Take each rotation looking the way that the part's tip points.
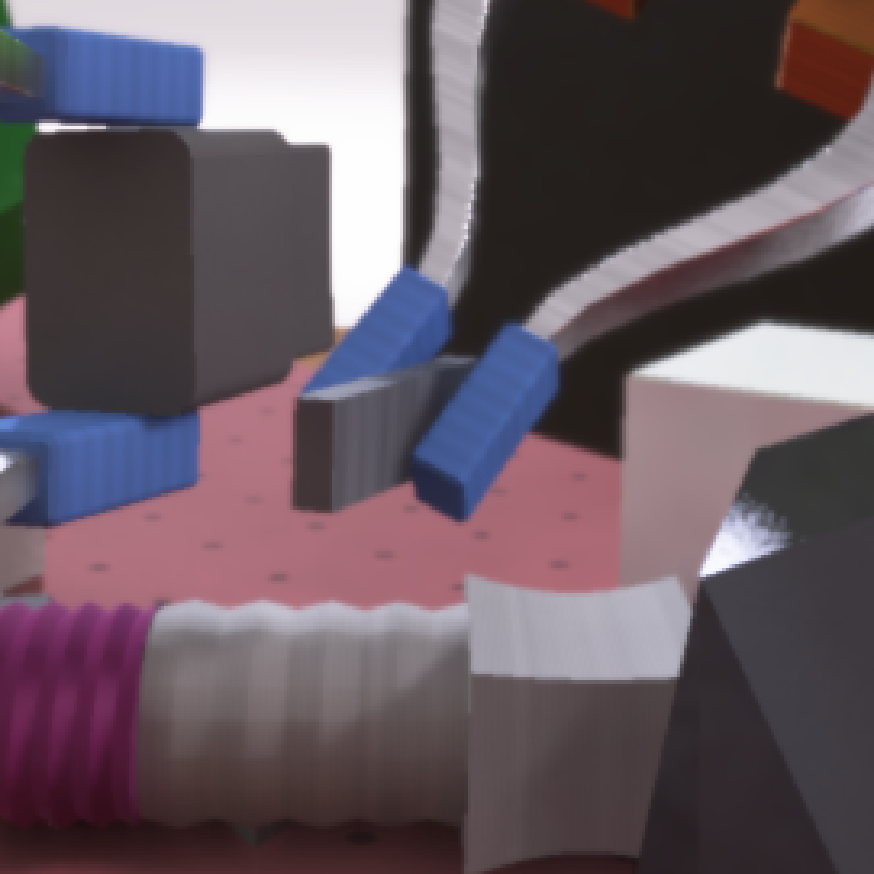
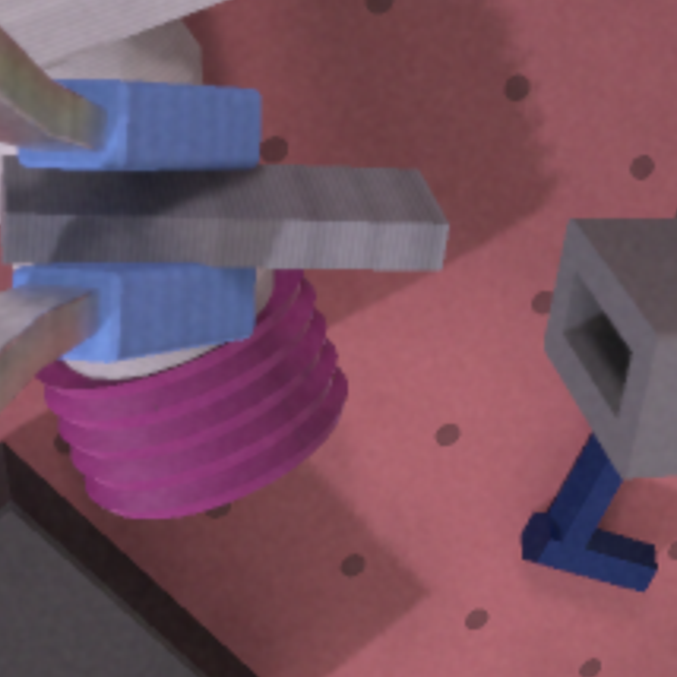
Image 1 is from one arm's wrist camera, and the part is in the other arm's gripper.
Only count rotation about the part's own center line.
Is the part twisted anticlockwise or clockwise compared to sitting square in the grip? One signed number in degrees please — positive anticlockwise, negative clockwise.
-23
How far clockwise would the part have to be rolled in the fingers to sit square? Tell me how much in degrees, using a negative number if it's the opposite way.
-23
